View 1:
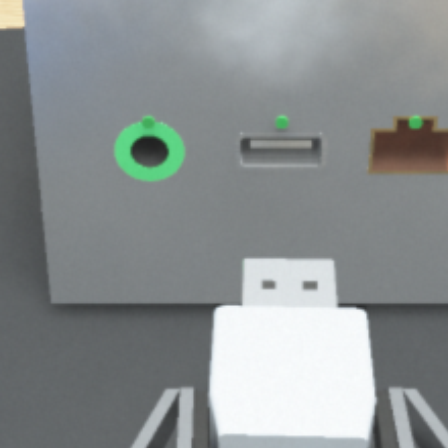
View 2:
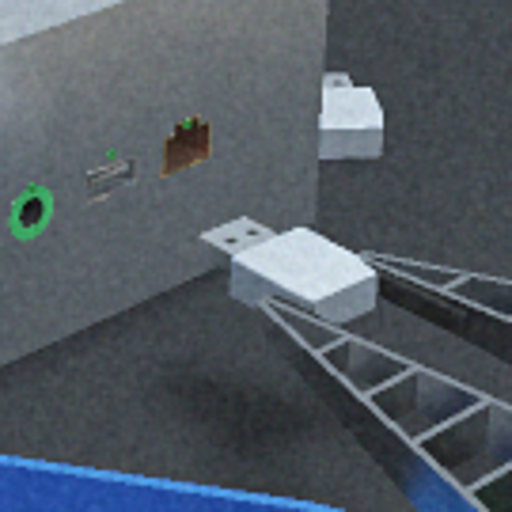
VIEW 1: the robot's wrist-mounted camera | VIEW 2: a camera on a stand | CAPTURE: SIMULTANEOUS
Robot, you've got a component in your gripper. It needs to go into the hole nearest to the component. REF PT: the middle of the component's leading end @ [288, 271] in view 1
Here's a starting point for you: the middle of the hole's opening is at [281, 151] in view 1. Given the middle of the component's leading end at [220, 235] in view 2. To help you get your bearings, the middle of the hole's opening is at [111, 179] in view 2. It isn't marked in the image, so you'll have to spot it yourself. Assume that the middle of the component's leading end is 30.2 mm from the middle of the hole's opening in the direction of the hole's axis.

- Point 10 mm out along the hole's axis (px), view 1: [283, 187]
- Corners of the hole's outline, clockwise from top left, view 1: [240, 137], [322, 137], [320, 165], [240, 165]
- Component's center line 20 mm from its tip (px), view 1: [290, 376]
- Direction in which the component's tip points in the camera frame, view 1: [0.04, -0.52, 0.85]
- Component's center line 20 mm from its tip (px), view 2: [295, 277]
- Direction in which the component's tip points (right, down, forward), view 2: [-0.69, -0.44, 0.57]
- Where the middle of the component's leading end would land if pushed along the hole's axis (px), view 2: [109, 180]
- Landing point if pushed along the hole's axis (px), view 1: [279, 151]
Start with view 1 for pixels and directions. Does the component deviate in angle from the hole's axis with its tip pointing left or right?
Right
